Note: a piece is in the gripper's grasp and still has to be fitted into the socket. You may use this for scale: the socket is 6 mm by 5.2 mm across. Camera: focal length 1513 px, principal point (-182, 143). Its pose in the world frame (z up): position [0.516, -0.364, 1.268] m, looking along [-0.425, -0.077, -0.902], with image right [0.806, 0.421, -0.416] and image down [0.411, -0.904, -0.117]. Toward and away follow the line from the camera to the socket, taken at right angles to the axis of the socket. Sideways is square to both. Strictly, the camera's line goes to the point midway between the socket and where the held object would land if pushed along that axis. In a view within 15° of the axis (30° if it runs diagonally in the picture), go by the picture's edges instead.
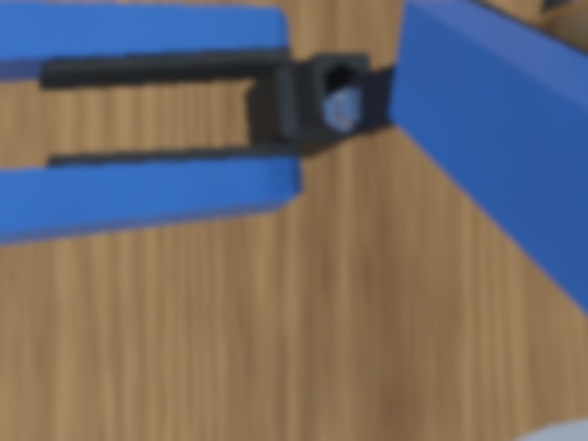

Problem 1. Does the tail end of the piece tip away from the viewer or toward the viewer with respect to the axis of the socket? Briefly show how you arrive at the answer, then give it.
If it were straight, the piece would be seen about 25° from end-on
It's seen about 21° from end-on
Its tail end leans 25 - 21 = 4° toward the viewer, so its tip points away from the viewer
Answer: Toward

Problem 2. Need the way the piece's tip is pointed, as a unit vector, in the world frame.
[-0.40, -0.17, -0.90]

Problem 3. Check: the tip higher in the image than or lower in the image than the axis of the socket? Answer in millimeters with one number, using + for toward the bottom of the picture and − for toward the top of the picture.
+2.8

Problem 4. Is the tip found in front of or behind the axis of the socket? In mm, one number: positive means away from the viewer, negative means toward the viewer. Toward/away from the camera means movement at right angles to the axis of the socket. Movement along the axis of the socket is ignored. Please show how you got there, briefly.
Tip at (341, 111), socket at (344, 84)
Gap along the axis ≈ 3.3 mm
Pushed straight in, it lands at (331, 116)
Its miss has a component of 28.0 px toward the viewer
Scale that way ≈ 7.28 px/mm
Offset = 28.0 / 7.28 = 3.8 mm
Answer: -3.8

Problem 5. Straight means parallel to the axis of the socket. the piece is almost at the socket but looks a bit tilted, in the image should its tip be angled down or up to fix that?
its tip should be angled down.

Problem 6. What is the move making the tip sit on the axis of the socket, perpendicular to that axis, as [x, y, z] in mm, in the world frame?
[-0.6, 4.6, -1.2]
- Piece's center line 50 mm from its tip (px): (535, 52)
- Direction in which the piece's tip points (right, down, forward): [-0.02, 0.09, 1.00]
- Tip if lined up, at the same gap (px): (354, 78)
